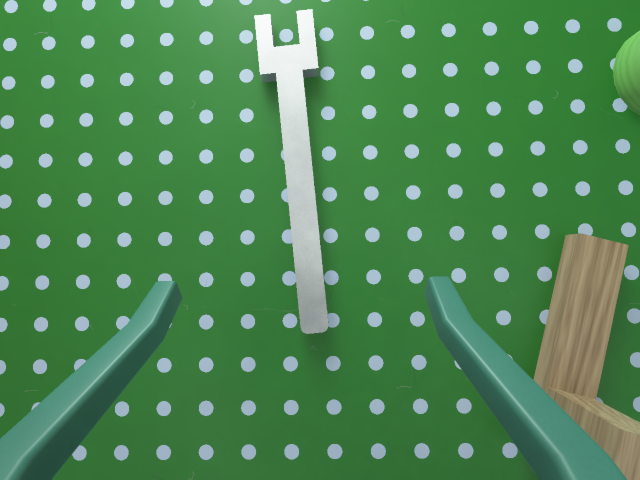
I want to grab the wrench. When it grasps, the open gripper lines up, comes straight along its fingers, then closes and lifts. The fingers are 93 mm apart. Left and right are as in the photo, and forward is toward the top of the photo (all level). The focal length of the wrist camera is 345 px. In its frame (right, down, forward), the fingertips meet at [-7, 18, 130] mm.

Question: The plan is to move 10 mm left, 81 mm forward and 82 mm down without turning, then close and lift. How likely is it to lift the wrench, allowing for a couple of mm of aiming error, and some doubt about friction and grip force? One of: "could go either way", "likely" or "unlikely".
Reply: likely
